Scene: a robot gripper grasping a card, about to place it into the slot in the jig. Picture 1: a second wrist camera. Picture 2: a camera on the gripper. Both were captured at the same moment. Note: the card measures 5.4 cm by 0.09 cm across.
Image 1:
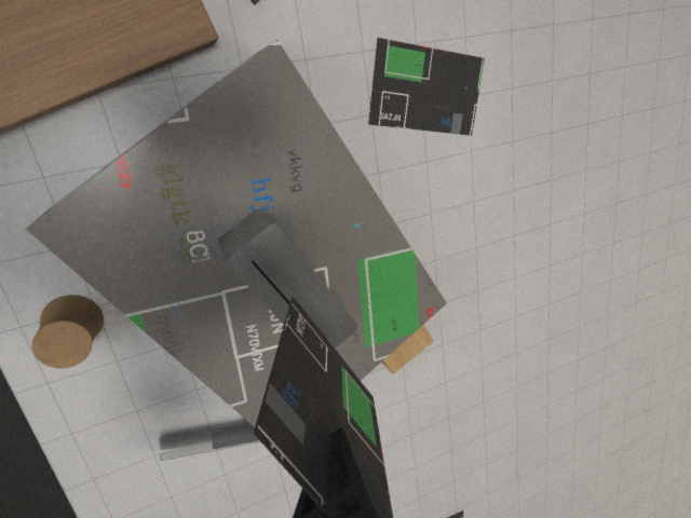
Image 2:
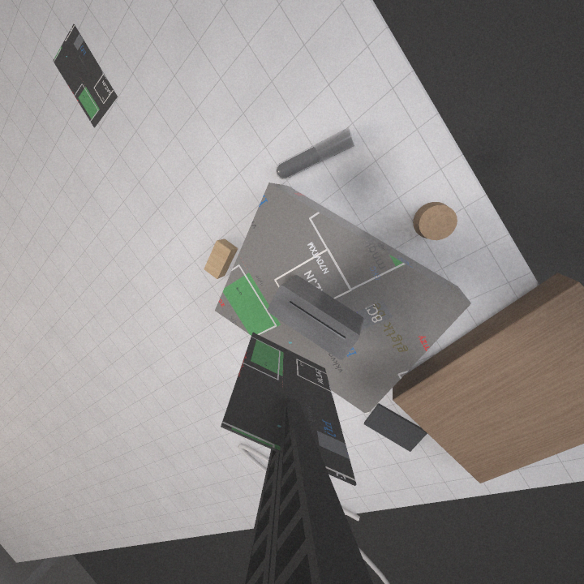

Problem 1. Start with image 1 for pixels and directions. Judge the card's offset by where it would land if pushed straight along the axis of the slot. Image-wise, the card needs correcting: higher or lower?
Higher

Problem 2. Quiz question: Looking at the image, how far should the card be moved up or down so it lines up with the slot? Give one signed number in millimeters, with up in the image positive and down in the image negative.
+1.1 mm

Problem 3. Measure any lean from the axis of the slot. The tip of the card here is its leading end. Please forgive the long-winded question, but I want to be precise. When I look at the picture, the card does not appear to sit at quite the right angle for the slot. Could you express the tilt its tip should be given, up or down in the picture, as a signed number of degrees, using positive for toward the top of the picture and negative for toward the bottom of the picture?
+4°

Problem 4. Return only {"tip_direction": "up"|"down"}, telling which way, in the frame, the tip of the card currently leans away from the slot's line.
{"tip_direction": "down"}

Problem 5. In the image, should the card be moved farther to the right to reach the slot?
No

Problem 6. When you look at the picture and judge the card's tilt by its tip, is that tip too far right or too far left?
The tip is too far right.

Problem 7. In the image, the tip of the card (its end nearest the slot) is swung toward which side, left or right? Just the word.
right
